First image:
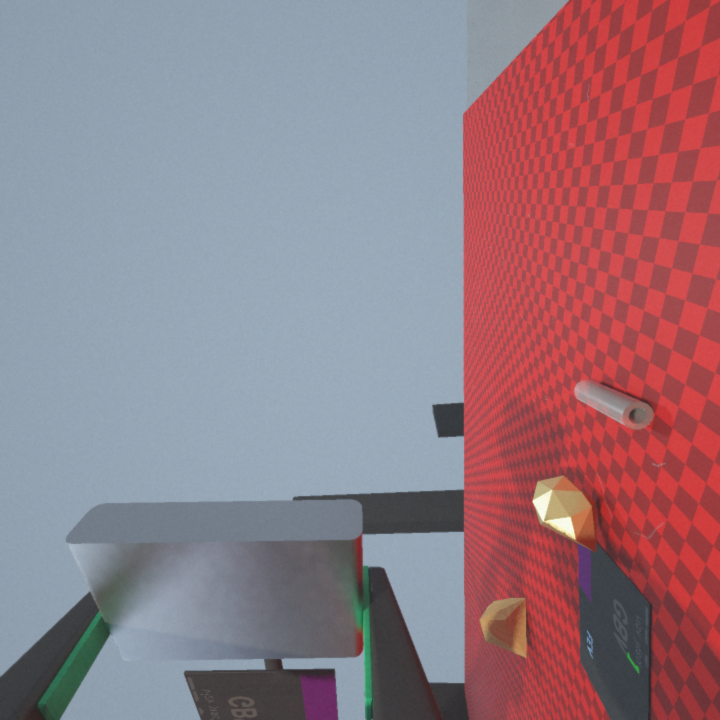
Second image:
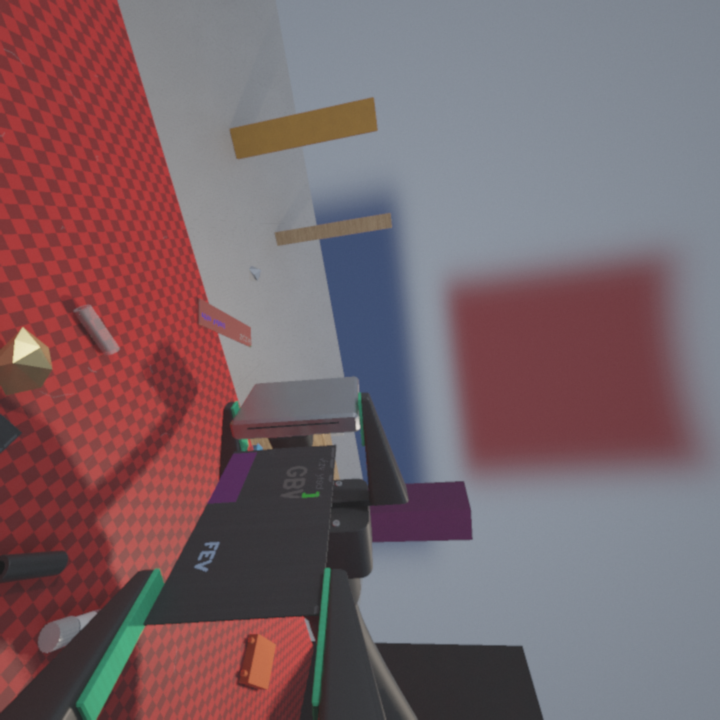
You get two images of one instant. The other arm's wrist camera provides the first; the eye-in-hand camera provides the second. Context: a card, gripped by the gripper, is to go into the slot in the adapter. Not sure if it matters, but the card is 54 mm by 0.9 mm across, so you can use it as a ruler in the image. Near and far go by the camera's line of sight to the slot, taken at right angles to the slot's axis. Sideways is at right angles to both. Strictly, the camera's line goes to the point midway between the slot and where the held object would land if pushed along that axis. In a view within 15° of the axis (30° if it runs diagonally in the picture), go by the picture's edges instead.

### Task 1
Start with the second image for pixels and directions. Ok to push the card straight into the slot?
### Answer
Yes. It's lined up and straight, so guide it straight in.

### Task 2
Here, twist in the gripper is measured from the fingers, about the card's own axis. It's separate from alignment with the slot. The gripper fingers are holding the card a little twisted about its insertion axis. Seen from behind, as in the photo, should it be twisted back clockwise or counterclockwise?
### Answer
Clockwise

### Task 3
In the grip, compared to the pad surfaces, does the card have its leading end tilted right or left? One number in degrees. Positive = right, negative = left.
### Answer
-0.2
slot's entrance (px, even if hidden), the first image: [251, 633]
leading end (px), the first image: [259, 670]
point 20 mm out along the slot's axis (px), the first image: [258, 667]
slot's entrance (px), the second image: [292, 425]
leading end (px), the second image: [285, 448]
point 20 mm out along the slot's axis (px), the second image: [286, 445]
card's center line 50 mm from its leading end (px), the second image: [261, 524]
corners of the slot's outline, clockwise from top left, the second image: [248, 427], [337, 421], [337, 423], [248, 429]
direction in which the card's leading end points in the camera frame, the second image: [-0.01, -0.37, 0.93]
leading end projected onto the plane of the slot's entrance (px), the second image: [292, 425]
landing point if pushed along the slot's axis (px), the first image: [251, 632]

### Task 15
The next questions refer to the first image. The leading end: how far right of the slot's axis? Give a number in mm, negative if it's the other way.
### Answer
0.0
